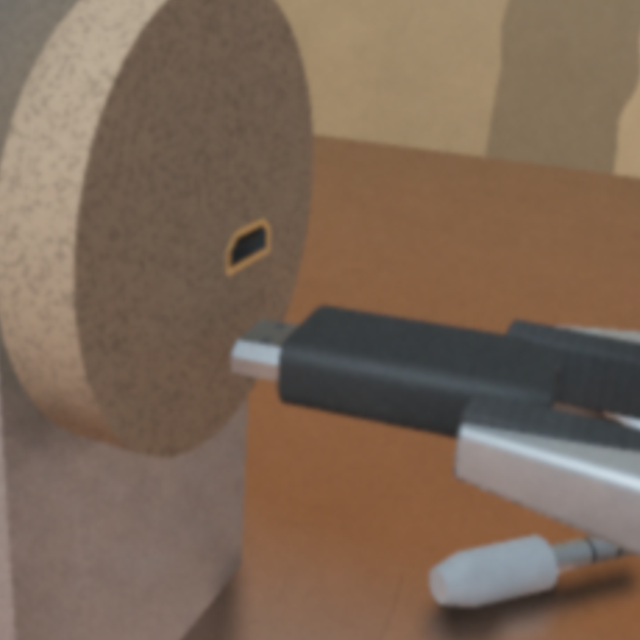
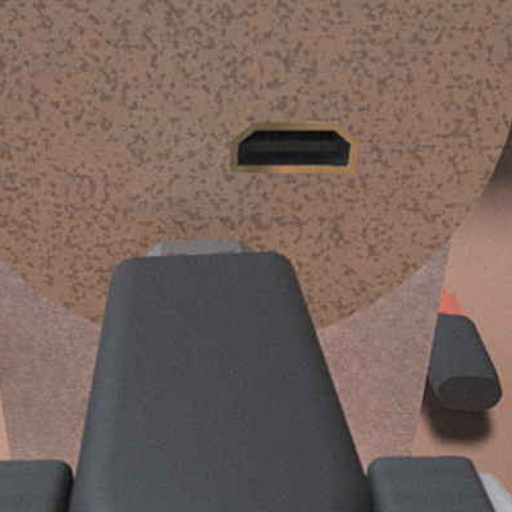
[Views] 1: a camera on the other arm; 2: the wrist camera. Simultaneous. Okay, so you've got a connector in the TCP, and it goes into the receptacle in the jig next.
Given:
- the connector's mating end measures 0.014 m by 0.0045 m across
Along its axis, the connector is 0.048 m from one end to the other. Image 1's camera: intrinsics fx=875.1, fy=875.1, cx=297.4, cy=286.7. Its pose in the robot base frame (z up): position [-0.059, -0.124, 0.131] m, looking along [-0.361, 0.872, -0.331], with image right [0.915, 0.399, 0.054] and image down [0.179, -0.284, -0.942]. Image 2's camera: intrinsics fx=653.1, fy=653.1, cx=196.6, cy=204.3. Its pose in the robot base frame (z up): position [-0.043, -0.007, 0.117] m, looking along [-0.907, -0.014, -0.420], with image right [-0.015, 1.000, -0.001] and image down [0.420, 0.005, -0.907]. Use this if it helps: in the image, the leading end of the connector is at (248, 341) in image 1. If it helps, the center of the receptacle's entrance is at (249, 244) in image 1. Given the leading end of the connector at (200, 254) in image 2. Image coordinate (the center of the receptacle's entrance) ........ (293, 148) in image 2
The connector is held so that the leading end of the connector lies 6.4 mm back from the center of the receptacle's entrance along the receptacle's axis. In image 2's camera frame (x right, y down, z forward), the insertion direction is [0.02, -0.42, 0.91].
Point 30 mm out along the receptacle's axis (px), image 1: (418, 275)
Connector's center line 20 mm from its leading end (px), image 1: (367, 363)
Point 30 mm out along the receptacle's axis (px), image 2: (335, 265)
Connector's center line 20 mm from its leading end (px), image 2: (207, 349)
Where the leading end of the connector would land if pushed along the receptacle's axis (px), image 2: (200, 232)
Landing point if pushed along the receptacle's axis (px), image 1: (213, 333)
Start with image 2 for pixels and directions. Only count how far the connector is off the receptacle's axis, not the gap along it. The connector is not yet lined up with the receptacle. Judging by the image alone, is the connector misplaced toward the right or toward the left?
Toward the left
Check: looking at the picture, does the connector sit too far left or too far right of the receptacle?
Too far left
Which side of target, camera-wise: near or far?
Far.
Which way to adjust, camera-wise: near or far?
Near.
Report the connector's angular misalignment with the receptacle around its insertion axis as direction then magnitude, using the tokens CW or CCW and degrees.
CCW 2
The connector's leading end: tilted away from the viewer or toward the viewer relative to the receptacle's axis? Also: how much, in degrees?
1° away
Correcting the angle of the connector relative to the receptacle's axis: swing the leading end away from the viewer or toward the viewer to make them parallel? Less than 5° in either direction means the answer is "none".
none
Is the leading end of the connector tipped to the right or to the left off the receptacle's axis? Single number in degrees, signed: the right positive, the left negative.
-3
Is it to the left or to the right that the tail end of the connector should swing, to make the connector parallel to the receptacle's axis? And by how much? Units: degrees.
3° left
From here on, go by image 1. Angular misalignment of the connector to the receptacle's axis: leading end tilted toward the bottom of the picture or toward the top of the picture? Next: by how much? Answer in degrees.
2° down
